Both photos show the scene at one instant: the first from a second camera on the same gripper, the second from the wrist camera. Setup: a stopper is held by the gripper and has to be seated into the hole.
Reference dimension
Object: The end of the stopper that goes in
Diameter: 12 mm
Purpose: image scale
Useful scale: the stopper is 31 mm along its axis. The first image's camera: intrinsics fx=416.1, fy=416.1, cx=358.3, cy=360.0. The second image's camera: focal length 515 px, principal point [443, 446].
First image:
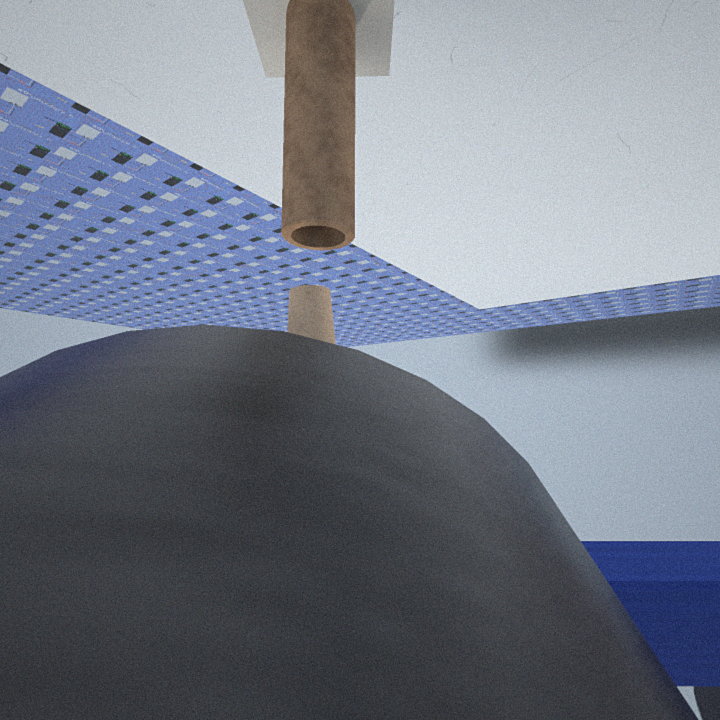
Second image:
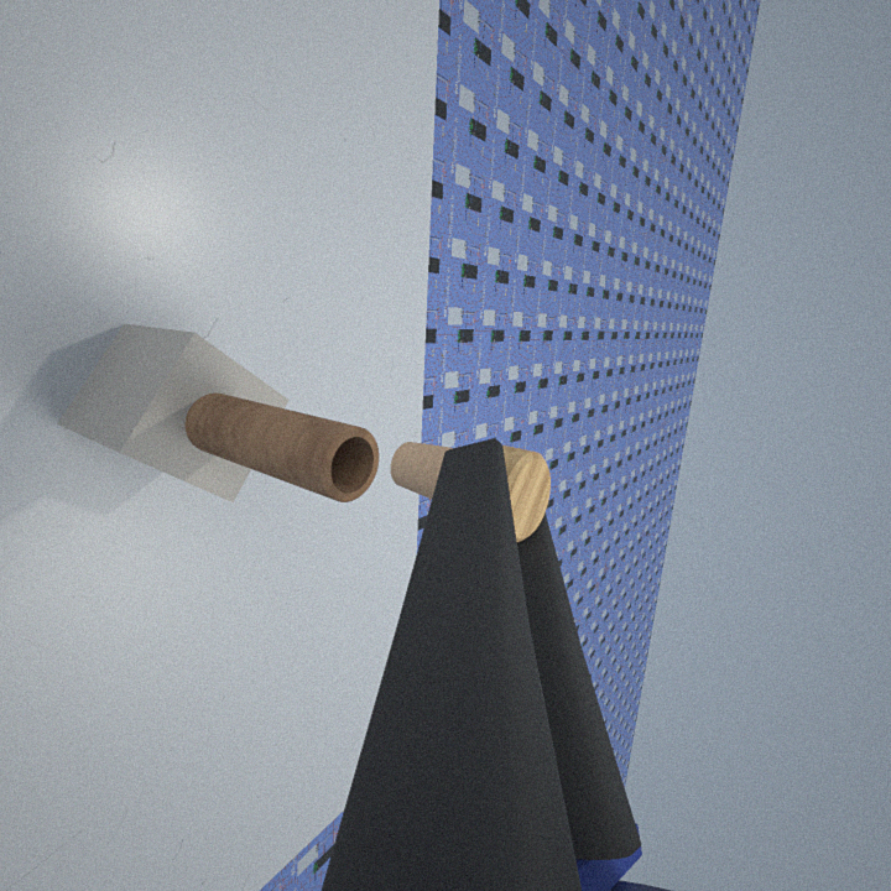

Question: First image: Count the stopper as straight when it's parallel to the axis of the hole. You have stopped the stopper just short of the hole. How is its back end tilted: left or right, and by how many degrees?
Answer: Right, 2°
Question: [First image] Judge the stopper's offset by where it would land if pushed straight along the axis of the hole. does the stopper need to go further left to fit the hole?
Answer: no
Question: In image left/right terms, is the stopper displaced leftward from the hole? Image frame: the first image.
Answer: Yes
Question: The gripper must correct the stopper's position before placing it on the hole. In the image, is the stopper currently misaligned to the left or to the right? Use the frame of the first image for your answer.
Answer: To the left
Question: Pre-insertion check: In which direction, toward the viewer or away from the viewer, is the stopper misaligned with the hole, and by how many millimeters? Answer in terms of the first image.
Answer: Away from the viewer, 4 mm
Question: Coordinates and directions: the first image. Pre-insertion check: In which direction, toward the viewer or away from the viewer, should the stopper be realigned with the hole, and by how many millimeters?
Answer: Toward the viewer, 4 mm
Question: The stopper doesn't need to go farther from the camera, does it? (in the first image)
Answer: No, it doesn't.
